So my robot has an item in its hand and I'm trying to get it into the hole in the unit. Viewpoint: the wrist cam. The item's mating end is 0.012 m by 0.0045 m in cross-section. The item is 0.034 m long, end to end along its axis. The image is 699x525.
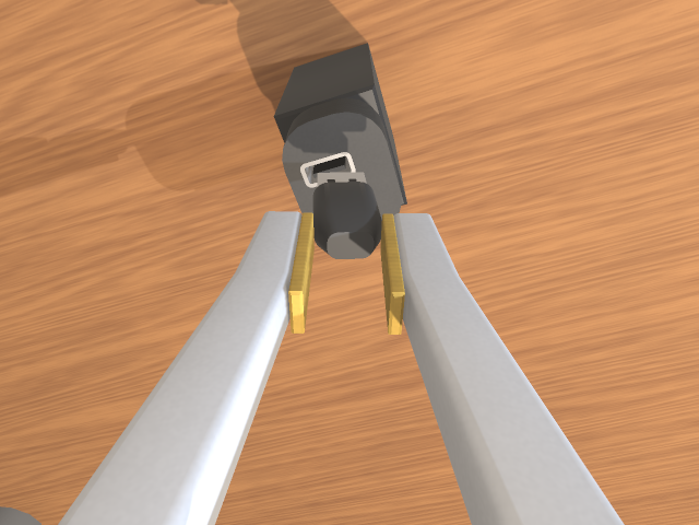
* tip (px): (340, 180)
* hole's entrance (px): (327, 170)
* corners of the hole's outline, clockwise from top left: (303, 168), (346, 155), (352, 172), (310, 184)
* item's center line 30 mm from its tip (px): (349, 236)
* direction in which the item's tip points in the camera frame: [-0.07, -0.53, 0.84]
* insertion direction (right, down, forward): [0.00, -0.55, 0.83]
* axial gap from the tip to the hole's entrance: 14.3 mm
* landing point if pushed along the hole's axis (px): (341, 159)
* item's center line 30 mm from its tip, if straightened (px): (338, 240)
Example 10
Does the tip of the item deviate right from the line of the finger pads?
no
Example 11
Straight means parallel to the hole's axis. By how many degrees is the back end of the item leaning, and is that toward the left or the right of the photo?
4°, toward the right.
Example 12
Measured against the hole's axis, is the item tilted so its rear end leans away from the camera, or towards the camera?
towards
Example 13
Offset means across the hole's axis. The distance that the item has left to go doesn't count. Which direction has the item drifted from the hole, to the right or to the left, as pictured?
It has drifted to the right.
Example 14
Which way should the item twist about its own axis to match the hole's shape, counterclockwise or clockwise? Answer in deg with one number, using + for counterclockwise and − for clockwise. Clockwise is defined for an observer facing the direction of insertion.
+18
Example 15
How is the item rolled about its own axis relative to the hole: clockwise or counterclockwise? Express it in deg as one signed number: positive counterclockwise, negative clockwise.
-18
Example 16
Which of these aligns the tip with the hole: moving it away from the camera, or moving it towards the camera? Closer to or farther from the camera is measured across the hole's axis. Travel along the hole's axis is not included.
away
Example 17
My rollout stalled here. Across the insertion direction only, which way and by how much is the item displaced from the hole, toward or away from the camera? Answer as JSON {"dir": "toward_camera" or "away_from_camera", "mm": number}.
{"dir": "toward_camera", "mm": 3.6}
